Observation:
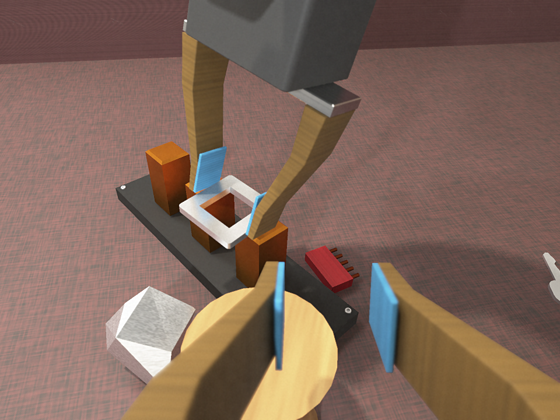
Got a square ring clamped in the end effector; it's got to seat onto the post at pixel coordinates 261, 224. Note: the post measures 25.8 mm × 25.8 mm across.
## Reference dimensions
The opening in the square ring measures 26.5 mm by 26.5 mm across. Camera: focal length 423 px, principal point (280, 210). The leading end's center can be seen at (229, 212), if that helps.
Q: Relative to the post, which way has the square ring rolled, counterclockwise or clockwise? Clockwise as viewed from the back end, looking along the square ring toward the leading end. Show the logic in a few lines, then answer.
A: Across its leading end, its midline runs from (202, 230) to (254, 196)
Matched to the post, that would run from (199, 227) to (256, 197)
So it's rolled about 6° counterclockwise
So: counterclockwise

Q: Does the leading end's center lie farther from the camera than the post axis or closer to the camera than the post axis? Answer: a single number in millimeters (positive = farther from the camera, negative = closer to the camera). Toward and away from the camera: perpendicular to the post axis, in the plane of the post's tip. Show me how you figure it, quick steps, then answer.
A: Leading end at (229, 212), post at (261, 224)
Gap along the axis ≈ 16.7 mm
Pushed straight on, it lands at (230, 231)
Its miss has a component of 7.0 px closer to the camera
Scale that way ≈ 1.02 px/mm
Offset = 7.0 / 1.02 = 6.9 mm
So: -6.9

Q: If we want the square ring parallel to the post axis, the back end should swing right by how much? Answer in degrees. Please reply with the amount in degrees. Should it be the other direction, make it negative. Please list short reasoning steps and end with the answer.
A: Leading end at (229, 212)
10 mm back along its center line: (229, 200)
If it were straight, that would be at (229, 199)
The difference has a component of 0.8 px right
At about 1.64 px/mm, that's 0.8 / 1.64 = 0.5 mm
Its back end leans asin(0.5 / 10) = 3° that way, so its leading end points left
So: -3

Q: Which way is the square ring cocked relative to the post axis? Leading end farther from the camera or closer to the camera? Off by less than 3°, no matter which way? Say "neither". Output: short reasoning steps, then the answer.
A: If it were straight, the square ring would be seen about 50° from end-on
It's seen about 46° from end-on
Its back end leans 50 - 46 = 4° closer to the camera, so its leading end points farther from the camera
So: farther
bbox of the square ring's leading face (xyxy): [178, 180, 279, 250]
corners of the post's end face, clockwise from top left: (238, 222), (262, 209), (284, 225), (259, 240)
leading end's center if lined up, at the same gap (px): (261, 204)
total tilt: 5°
